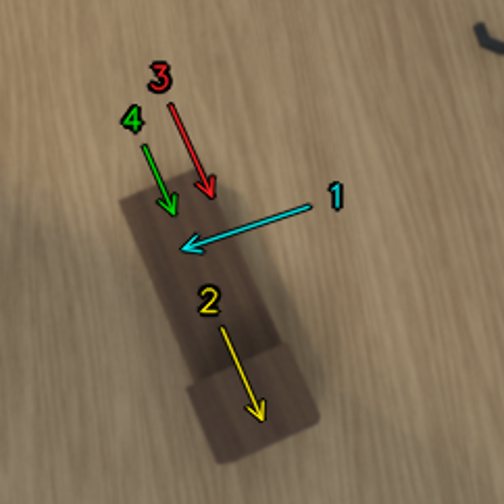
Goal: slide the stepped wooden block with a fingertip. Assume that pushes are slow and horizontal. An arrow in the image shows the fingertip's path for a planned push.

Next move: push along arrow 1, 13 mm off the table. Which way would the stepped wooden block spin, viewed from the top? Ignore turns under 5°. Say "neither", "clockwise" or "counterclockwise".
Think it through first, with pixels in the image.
The push goes from [309, 206] to [183, 248].
In the image, it goes mostly left.
The center of mass is at [230, 343].
The push's line passes above the center of mass.
Pushing left, above the center of mass, turns it counterclockwise.
Answer: counterclockwise
